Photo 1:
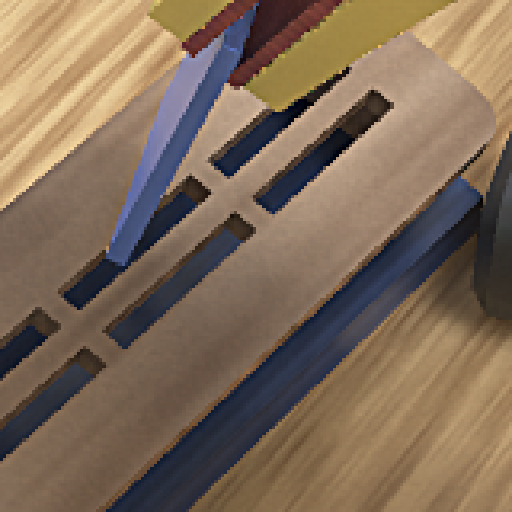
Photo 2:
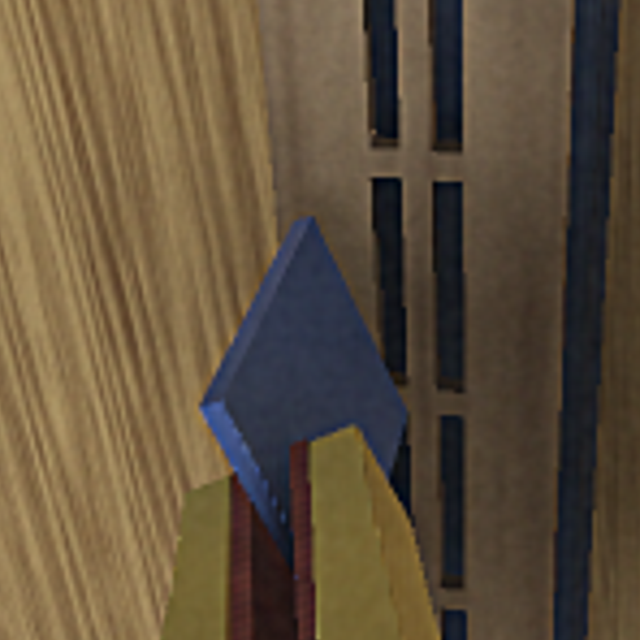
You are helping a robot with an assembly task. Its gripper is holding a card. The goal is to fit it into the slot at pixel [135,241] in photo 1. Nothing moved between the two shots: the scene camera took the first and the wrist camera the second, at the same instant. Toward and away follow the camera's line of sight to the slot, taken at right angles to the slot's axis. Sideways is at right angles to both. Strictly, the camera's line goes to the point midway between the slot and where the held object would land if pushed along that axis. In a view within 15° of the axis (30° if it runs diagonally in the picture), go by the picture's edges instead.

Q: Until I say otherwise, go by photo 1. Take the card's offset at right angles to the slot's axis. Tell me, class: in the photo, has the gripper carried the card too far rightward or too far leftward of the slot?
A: It has carried it too far leftward.
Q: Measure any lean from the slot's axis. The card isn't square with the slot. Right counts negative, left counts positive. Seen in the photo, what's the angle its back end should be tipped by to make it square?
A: 2°
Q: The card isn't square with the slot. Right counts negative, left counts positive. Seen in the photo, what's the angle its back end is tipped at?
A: -2°
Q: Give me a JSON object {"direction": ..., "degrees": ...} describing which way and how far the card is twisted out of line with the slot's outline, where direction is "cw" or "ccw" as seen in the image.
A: {"direction": "ccw", "degrees": 21}
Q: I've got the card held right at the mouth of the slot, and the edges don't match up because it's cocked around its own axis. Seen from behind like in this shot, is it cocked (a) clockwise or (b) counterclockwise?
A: b
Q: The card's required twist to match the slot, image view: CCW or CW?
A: CW
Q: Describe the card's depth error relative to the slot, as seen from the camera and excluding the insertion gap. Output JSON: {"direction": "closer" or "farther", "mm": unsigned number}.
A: {"direction": "farther", "mm": 1}
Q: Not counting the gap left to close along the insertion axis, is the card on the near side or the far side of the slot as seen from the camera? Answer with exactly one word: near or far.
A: far
